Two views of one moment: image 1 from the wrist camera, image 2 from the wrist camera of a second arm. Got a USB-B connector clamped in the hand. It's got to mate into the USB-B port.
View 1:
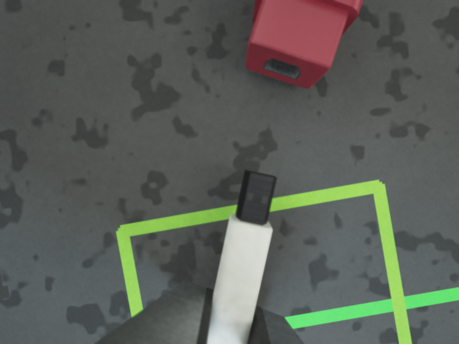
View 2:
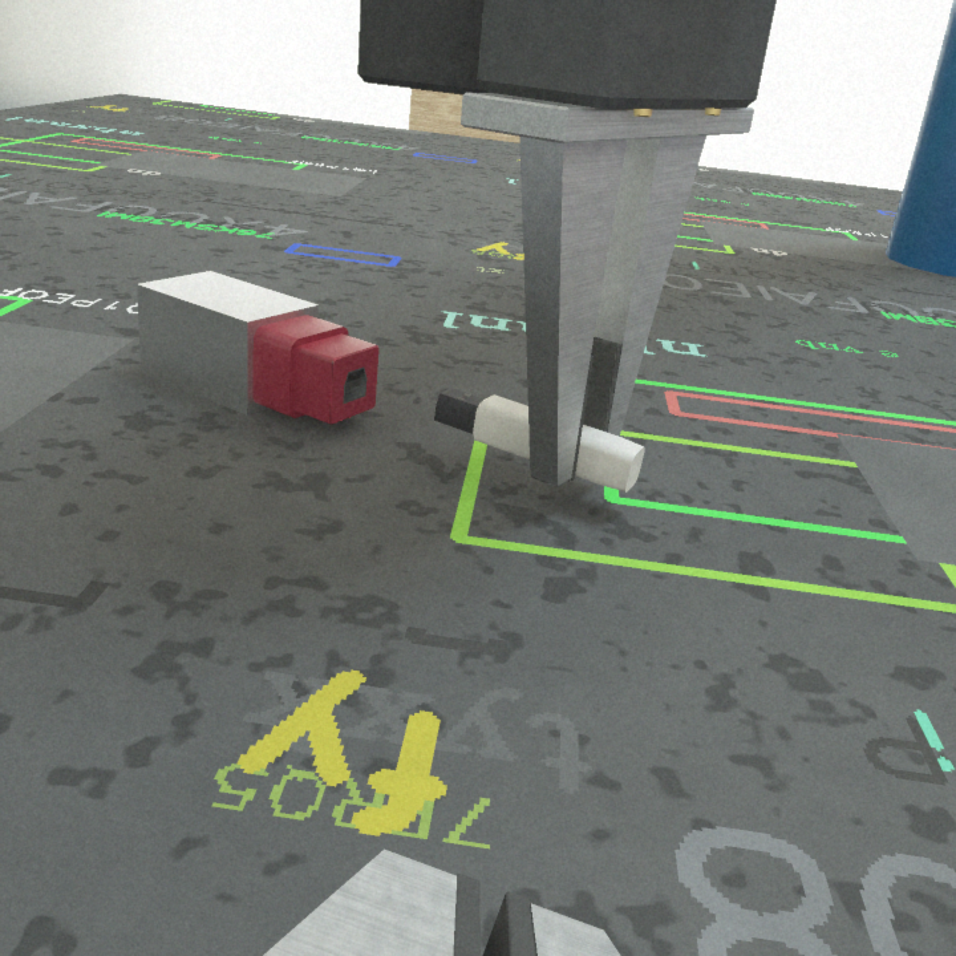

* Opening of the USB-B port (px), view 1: (282, 68)
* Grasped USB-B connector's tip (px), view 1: (261, 173)
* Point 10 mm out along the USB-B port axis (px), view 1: (270, 106)
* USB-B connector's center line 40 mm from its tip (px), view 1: (228, 325)
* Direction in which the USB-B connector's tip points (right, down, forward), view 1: [0.21, -0.98, -0.06]
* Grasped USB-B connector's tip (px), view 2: (442, 403)
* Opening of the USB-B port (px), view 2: (355, 384)
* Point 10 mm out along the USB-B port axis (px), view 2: (384, 395)
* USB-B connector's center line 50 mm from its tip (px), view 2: (621, 464)
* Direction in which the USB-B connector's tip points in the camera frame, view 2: [-0.88, -0.33, 0.35]
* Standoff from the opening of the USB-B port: 27.0 mm
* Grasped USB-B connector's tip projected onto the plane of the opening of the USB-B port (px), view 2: (363, 375)
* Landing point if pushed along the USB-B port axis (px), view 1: (295, 69)

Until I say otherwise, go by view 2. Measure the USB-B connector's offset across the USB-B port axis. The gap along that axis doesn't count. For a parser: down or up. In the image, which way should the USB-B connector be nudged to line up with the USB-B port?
down

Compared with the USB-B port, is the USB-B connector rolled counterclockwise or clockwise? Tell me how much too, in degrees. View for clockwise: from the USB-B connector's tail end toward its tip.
0 degrees

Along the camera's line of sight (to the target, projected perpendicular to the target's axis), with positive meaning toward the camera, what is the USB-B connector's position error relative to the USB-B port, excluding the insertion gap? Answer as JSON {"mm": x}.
{"mm": -1.9}

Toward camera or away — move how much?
1.9 mm toward the camera.

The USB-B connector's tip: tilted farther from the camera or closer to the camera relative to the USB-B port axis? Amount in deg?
Closer, 7 degrees

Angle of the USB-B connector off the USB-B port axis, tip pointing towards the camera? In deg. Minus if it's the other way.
7

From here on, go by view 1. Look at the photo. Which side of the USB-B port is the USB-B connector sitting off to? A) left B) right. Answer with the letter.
B

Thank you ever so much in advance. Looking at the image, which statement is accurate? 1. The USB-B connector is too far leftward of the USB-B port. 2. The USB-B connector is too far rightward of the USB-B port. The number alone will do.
2
